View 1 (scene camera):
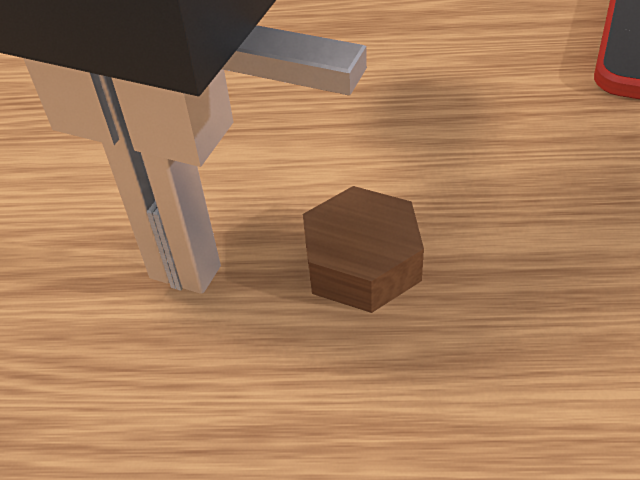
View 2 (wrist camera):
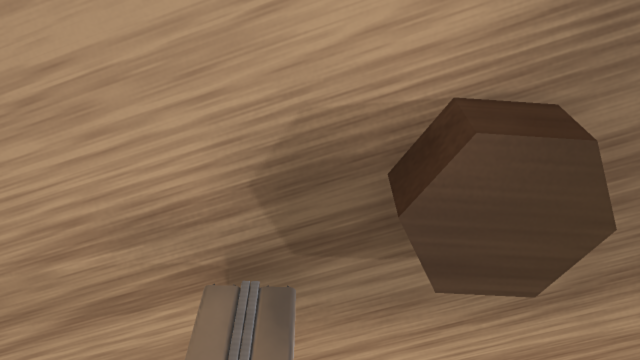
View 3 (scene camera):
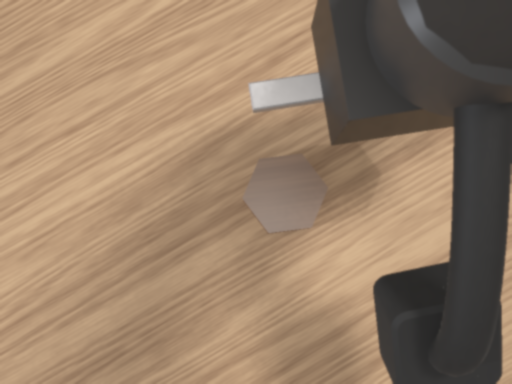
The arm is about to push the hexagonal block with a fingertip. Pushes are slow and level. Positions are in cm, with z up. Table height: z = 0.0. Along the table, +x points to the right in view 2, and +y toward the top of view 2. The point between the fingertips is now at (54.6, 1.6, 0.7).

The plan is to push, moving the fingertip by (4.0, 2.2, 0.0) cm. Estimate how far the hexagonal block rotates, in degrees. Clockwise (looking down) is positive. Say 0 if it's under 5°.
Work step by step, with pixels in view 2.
The push goes from (251, 301) to (463, 212).
In view 2, it goes mostly right.
The center of mass is at (495, 200).
The push's line passes through the center of mass.
Pushing right, through the center of mass, slides it with almost no turn.
Answer: 0
